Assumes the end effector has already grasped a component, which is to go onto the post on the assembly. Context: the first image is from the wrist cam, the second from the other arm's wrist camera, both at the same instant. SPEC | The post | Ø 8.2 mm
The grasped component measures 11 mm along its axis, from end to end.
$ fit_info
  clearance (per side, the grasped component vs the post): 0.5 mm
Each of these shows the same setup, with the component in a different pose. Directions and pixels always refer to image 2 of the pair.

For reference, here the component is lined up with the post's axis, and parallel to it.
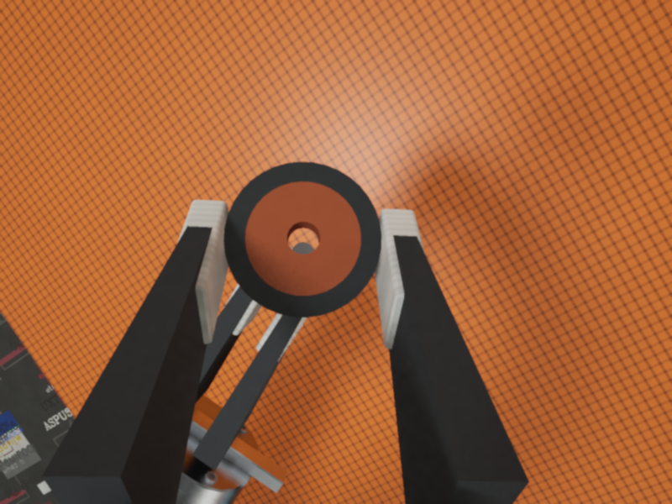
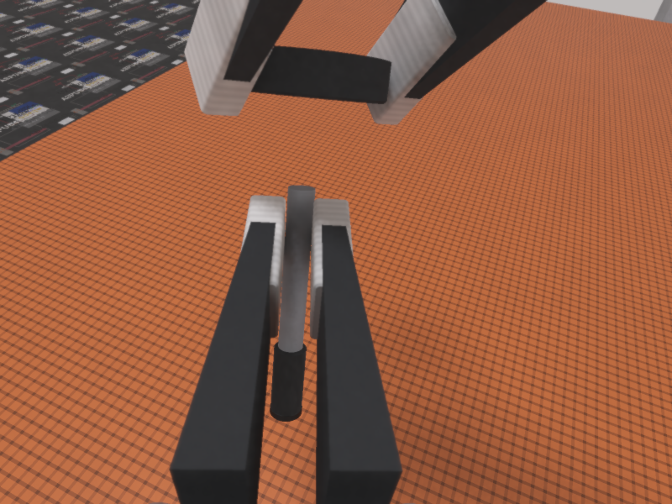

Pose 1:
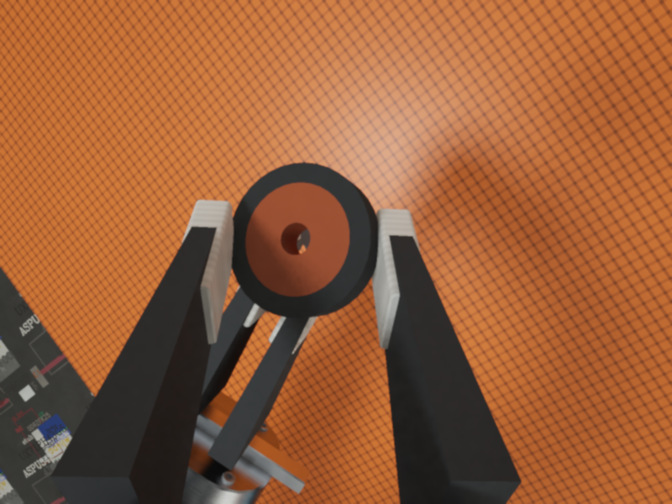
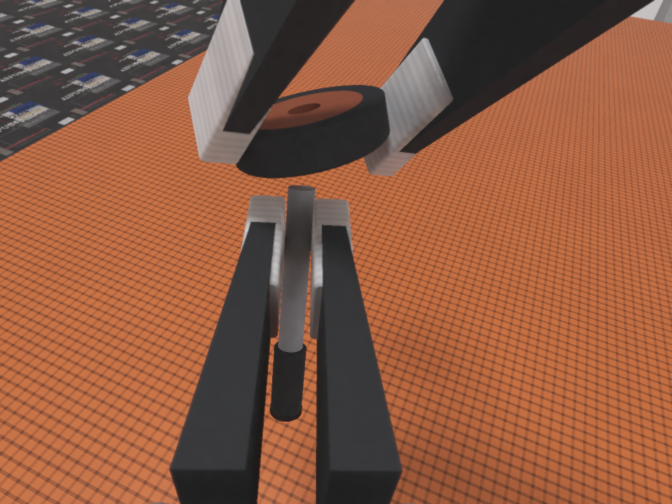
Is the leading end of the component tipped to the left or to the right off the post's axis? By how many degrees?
17° right

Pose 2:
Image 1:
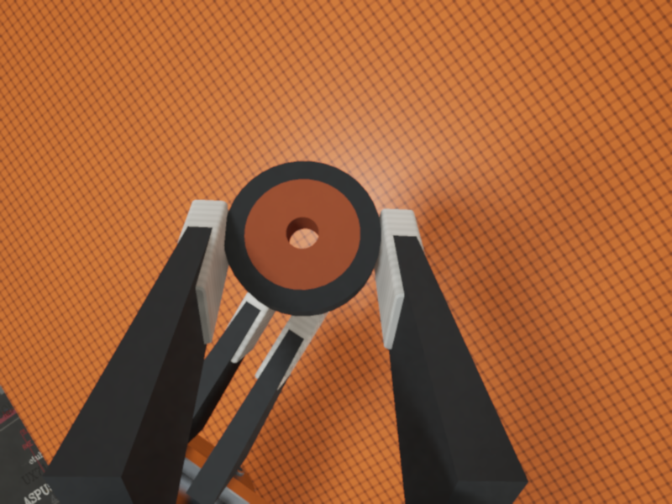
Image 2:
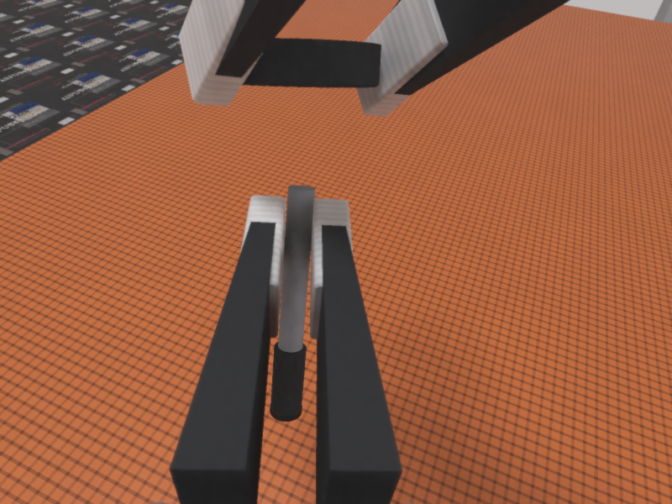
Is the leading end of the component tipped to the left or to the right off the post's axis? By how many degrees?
4° right

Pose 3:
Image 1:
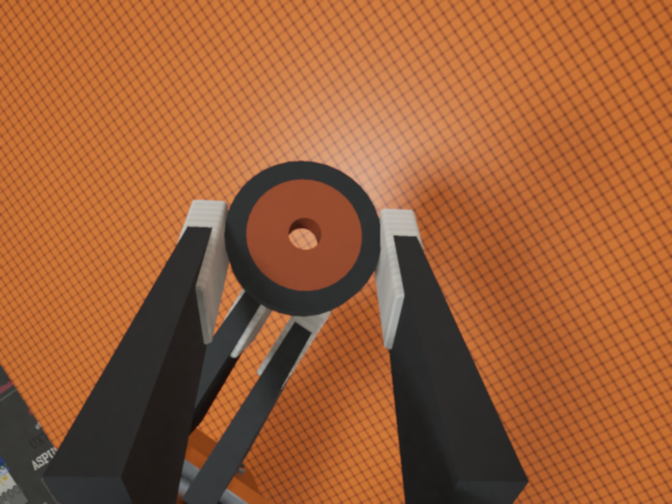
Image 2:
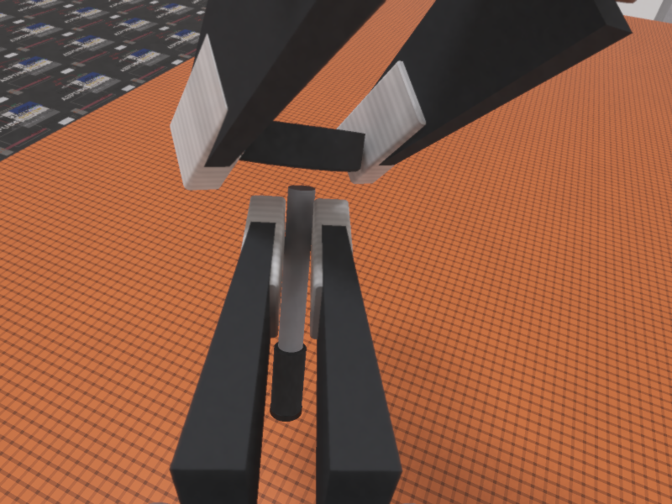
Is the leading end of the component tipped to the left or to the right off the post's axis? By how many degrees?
2° left

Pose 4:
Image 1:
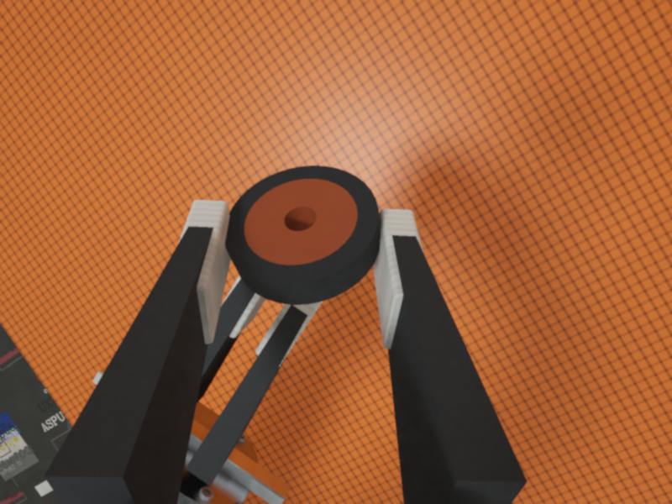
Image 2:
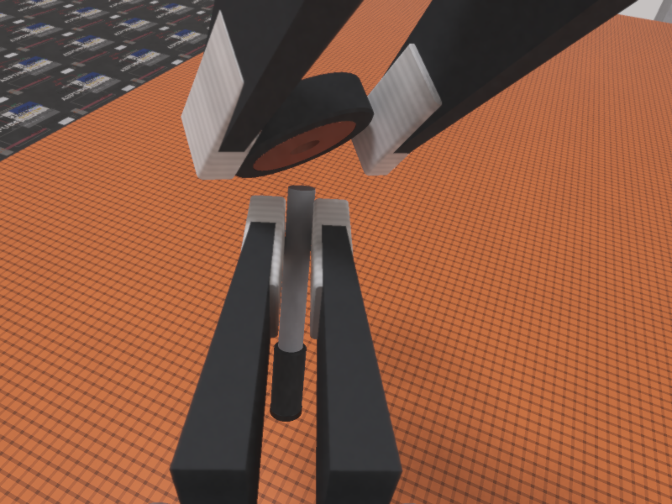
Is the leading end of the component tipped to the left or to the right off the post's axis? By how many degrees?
27° right
